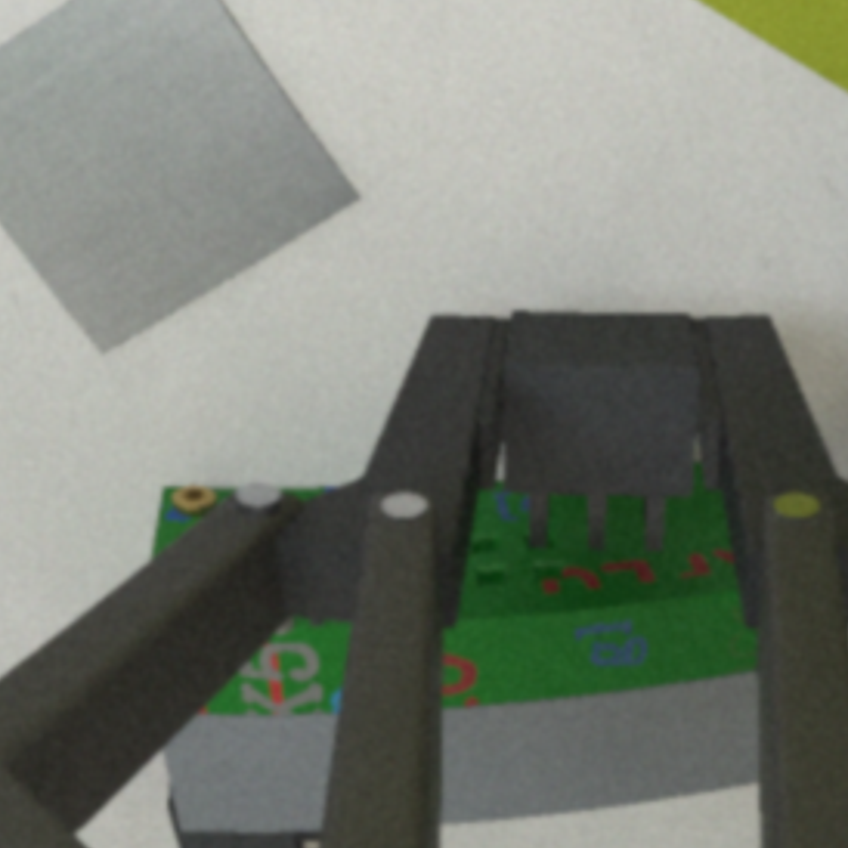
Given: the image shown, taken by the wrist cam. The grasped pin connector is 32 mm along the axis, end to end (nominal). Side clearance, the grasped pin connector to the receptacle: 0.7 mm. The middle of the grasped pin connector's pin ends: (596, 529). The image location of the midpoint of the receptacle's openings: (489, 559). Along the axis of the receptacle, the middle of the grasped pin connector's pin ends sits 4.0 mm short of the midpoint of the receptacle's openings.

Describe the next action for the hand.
Turn the grasped pin connector 12 degrees anticlockwise, as seen from its back end. Shift the grasped pin connector 15.1 mm to the left and 2.5 mm nearer to the camera. Then push it straight in.
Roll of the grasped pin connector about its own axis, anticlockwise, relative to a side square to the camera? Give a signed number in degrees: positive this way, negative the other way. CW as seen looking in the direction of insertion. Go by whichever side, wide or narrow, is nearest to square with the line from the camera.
1
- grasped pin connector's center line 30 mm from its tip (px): (601, 352)
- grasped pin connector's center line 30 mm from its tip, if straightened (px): (601, 352)
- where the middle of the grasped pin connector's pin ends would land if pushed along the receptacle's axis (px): (595, 550)
